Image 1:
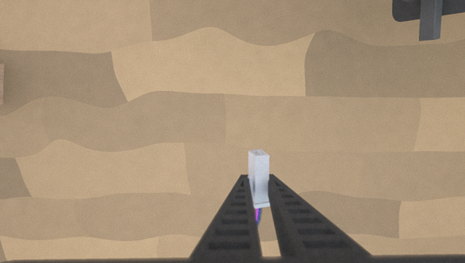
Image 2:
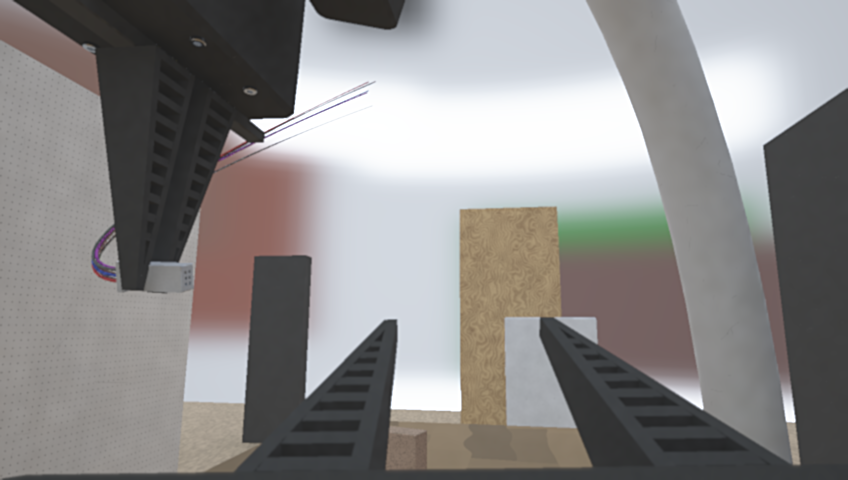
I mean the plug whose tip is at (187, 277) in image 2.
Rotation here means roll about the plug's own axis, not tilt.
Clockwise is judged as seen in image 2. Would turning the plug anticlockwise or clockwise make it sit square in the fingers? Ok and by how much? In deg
16° clockwise
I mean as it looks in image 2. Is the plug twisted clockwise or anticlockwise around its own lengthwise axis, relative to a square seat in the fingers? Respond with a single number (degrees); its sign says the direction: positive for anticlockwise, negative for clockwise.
16
